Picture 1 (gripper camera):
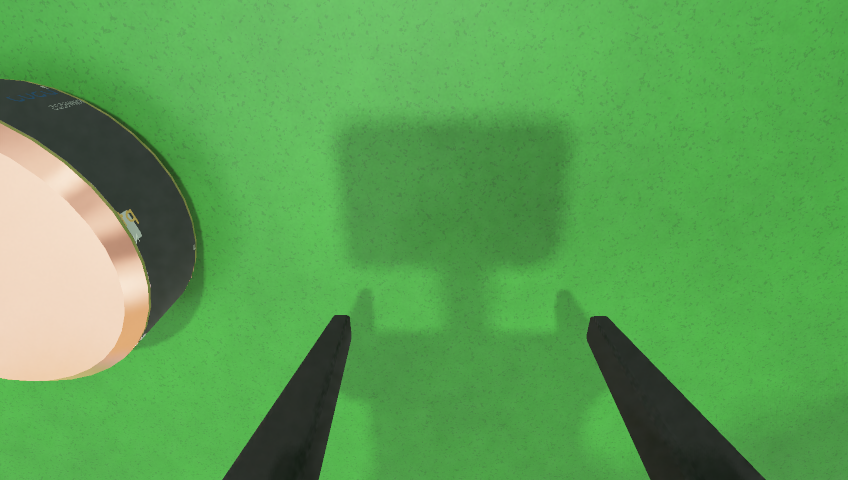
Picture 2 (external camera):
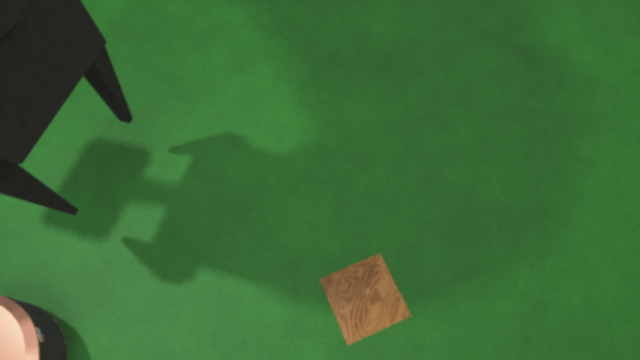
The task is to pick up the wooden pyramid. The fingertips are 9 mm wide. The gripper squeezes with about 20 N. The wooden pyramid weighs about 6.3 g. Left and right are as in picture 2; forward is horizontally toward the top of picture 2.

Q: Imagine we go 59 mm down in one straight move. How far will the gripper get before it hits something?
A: About 38 mm
